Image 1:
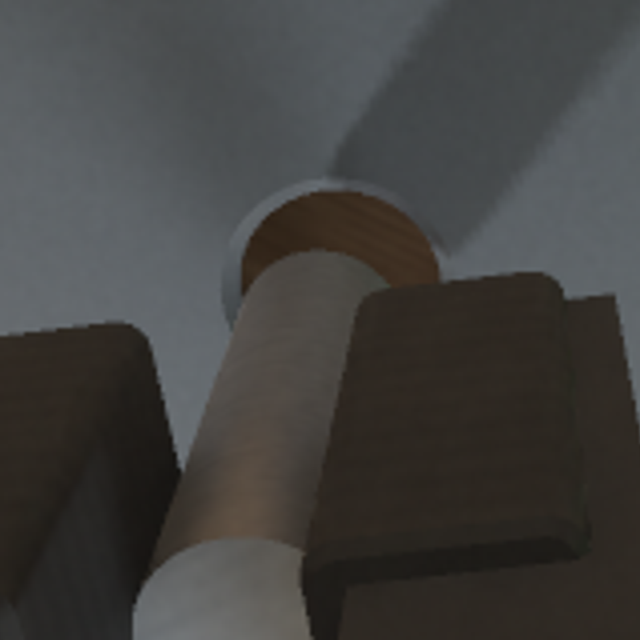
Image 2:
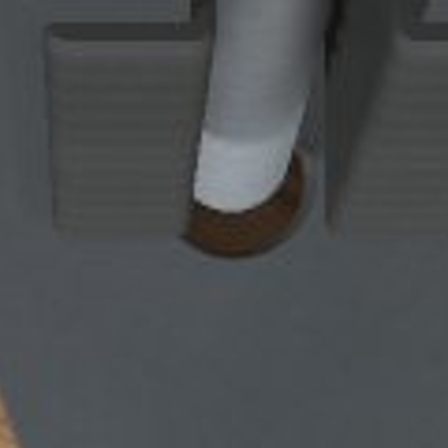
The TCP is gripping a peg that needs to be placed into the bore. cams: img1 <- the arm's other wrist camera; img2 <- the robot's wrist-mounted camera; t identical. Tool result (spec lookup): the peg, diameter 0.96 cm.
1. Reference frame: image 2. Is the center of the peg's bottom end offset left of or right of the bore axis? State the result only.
Left
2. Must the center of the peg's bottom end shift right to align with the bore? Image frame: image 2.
Yes
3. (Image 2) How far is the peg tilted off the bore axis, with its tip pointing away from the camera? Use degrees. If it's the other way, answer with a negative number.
0.0
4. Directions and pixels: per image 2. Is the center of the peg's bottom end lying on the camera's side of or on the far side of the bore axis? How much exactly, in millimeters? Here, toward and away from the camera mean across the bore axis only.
Camera's side, 0.4 mm
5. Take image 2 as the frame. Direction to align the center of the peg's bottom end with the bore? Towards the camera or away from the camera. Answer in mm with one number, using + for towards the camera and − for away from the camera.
-0.4
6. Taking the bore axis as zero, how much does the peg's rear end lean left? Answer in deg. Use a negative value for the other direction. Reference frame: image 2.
0.0
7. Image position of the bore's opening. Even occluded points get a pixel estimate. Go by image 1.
(339, 293)
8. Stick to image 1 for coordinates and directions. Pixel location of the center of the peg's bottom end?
(321, 328)
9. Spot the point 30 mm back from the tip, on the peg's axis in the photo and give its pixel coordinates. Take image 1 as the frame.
(261, 588)
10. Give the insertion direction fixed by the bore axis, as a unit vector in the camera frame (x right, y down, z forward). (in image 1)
[0.00, -0.47, 0.88]
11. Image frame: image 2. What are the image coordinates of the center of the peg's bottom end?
(231, 153)
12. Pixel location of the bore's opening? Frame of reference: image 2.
(234, 174)
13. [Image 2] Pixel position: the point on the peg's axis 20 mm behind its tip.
(256, 28)
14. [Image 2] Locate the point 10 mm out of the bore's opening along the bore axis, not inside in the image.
(246, 121)
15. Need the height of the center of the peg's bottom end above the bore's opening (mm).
4.8 mm
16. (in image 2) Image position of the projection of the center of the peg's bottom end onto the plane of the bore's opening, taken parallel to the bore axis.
(226, 177)
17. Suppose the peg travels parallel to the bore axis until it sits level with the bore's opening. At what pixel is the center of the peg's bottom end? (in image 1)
(328, 298)
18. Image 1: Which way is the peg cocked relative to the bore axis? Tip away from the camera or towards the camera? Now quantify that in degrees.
0.0 deg
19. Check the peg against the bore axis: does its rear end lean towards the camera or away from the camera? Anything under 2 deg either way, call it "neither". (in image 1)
neither
